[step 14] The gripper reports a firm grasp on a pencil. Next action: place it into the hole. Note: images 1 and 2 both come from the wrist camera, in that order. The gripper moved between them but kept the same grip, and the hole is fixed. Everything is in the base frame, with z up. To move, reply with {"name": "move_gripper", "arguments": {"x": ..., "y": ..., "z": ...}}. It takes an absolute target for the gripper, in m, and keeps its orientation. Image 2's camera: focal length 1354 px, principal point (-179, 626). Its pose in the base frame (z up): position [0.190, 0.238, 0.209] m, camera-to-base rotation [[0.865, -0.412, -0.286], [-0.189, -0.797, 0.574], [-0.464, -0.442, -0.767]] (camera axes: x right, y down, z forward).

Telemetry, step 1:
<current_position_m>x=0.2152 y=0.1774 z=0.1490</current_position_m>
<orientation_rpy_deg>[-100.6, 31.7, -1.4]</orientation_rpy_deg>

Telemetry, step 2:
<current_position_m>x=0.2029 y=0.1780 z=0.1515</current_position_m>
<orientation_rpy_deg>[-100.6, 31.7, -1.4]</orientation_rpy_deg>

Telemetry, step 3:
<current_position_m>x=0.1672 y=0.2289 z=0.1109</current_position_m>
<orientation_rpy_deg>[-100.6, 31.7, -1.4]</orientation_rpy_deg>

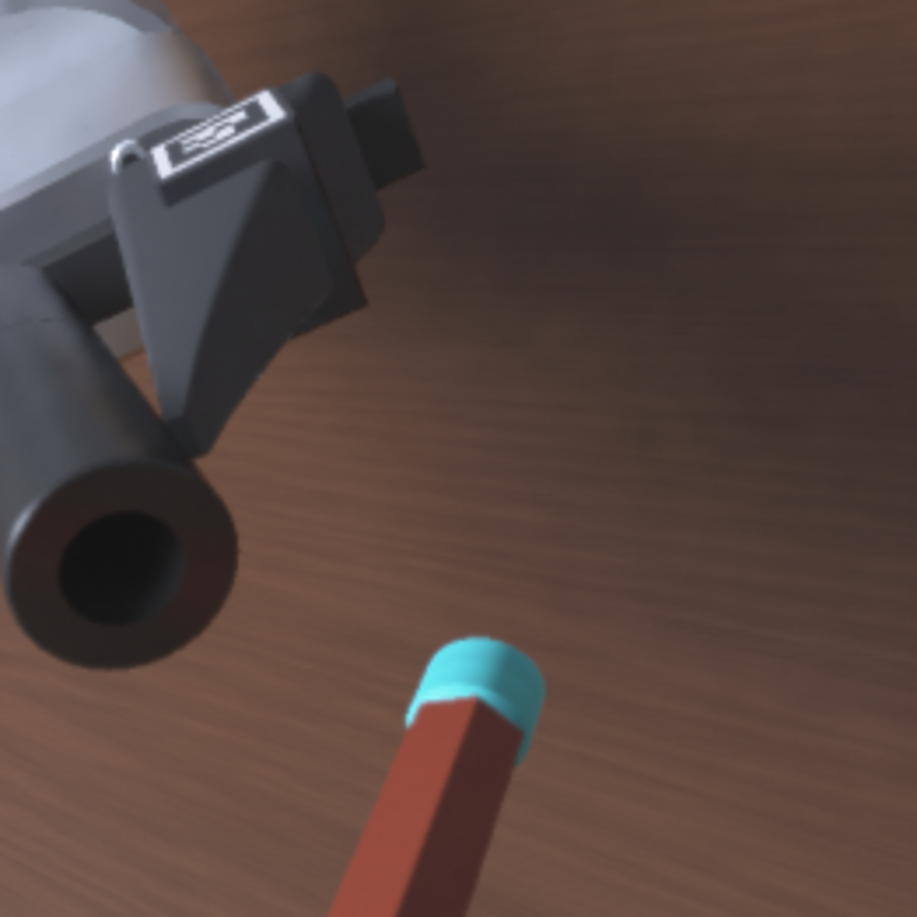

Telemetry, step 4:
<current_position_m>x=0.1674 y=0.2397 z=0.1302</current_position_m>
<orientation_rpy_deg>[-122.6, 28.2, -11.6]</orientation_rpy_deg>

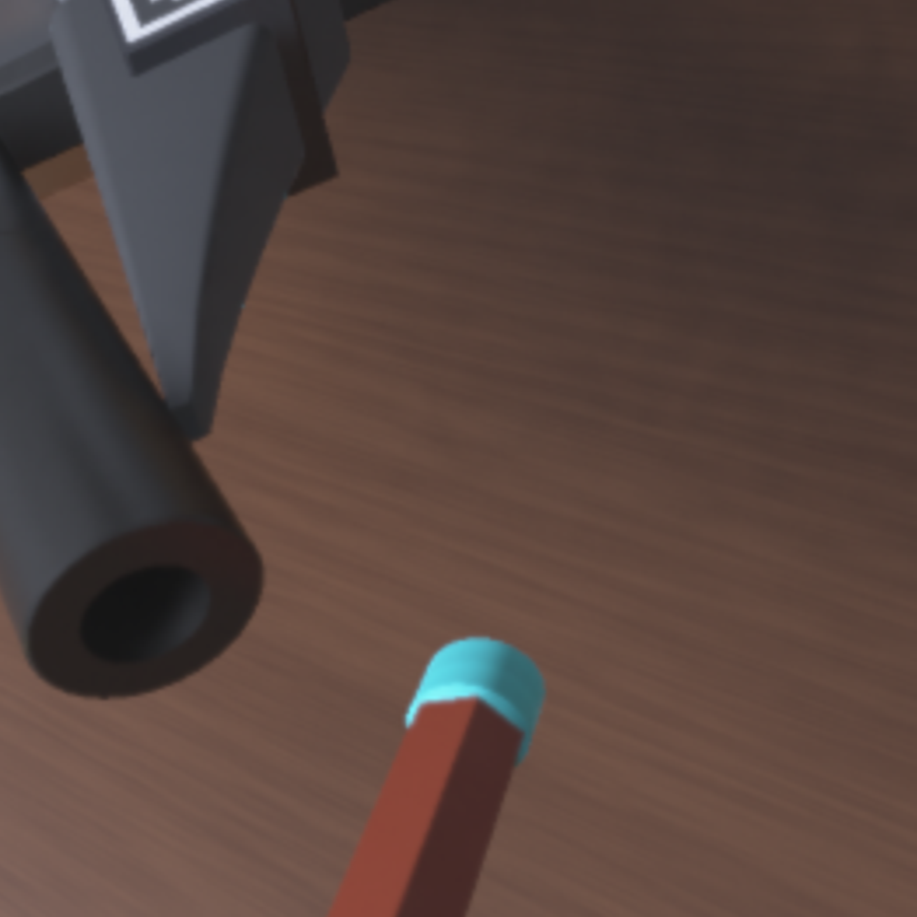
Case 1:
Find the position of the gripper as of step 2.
x=0.2029 y=0.1780 z=0.1515
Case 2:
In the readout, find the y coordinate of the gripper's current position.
0.2397
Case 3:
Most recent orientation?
[-122.6, 28.2, -11.6]
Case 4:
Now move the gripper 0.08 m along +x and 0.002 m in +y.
{"name": "move_gripper", "arguments": {"x": 0.2474, "y": 0.2417, "z": 0.1302}}
